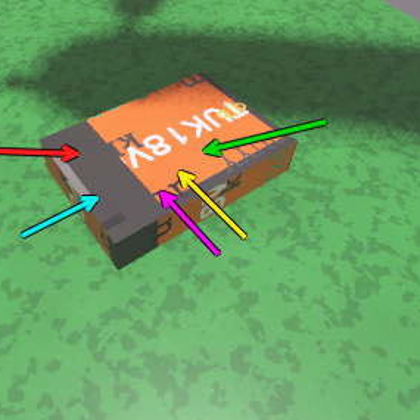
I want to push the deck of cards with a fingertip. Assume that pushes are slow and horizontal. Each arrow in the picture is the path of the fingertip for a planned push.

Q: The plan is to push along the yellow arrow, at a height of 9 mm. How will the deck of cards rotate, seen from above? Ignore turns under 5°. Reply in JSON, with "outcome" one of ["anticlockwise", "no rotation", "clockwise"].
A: {"outcome": "no rotation"}
